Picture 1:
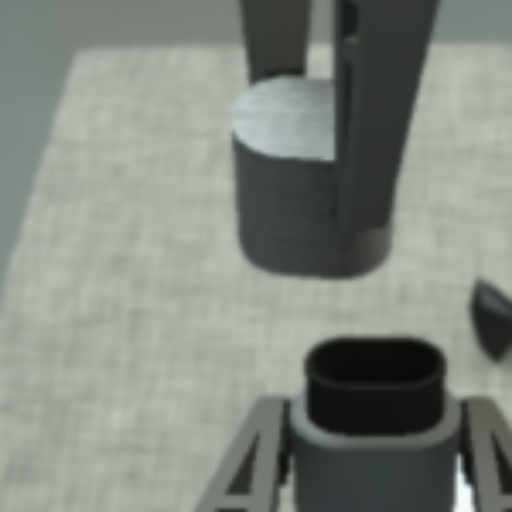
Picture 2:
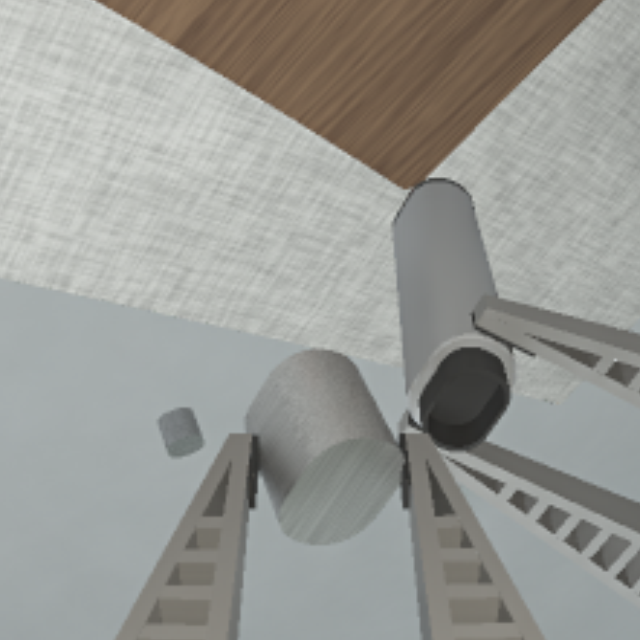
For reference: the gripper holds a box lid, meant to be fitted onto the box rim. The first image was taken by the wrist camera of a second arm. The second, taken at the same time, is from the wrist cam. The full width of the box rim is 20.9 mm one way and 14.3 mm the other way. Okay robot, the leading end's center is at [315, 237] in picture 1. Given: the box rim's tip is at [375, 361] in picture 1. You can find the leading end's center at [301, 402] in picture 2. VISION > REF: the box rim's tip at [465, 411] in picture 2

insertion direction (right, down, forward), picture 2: [0.01, -0.56, 0.83]
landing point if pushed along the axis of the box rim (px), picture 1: [316, 262]
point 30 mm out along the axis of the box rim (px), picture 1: [375, 172]
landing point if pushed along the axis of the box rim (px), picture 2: [302, 388]

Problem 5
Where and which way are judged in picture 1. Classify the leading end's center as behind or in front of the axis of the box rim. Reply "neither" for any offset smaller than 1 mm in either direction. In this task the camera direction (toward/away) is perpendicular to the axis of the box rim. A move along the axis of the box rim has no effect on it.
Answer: behind
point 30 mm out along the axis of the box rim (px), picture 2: [481, 506]

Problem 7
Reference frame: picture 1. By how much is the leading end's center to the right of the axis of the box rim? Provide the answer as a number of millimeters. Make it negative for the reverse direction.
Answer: -9.1

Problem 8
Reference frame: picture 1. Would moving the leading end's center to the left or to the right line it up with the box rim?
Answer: right
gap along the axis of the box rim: 4.8 mm
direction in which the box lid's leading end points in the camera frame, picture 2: [-0.30, -0.62, 0.73]

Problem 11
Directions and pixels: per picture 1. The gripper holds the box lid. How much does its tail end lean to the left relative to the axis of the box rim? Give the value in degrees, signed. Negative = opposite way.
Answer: -1.8

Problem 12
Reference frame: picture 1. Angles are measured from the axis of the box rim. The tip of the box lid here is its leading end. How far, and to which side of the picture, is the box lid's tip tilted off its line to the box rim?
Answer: 1.8° to the left

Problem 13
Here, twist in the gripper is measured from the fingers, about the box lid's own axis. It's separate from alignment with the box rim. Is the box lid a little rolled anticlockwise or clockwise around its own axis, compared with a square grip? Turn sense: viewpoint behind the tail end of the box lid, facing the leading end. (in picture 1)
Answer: clockwise
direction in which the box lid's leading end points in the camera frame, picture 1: [-0.04, 0.62, 0.79]

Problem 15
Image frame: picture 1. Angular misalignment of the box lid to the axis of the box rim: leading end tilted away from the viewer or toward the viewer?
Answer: away

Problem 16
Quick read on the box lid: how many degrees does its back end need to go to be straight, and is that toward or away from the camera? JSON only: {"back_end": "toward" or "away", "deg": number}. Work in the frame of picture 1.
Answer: {"back_end": "away", "deg": 19.0}

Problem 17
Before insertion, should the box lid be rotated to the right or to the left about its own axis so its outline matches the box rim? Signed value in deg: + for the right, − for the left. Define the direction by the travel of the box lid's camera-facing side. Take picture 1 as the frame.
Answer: 3.6

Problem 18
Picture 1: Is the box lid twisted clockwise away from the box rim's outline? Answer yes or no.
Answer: Yes
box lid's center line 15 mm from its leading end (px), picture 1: [316, 170]
